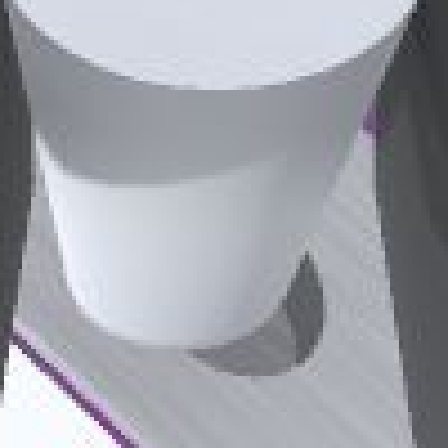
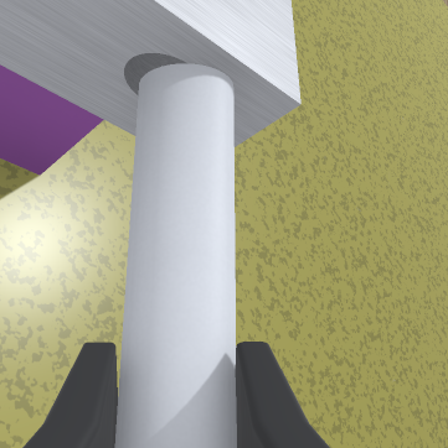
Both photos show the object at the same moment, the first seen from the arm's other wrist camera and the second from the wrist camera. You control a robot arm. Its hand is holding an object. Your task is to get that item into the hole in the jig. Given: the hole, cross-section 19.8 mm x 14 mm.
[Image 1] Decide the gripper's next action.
Twist the object 41 degrees clockwise, as seen from its tail end. Move the object 3.8 mm to the right and 0.6 mm toward the bottom of the picture. Then push it straight in.
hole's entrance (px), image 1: (222, 275)
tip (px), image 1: (178, 267)
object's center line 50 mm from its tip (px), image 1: (193, 130)
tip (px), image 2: (186, 87)
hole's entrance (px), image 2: (167, 83)
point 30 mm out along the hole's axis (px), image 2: (164, 208)
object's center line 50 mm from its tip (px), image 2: (179, 315)
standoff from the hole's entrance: 0.4 mm
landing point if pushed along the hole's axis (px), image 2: (186, 86)
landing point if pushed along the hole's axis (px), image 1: (178, 268)
